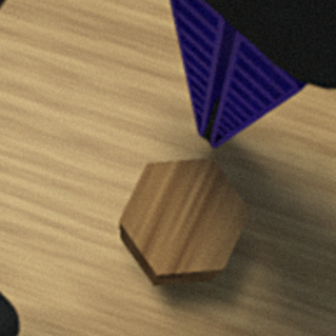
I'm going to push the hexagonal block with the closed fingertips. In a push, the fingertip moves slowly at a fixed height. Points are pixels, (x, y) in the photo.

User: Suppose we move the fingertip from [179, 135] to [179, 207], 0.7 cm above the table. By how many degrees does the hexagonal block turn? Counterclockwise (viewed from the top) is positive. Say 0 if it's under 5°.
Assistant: 0
